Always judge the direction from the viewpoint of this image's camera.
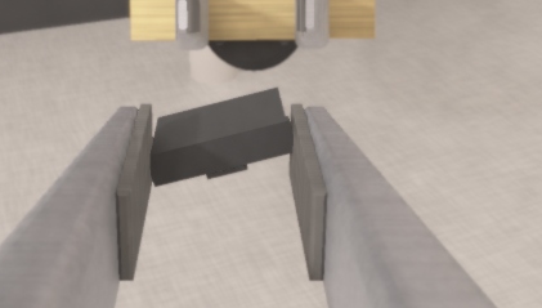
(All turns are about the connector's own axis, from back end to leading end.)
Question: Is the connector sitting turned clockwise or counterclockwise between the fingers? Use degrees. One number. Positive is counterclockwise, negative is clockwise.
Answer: 15
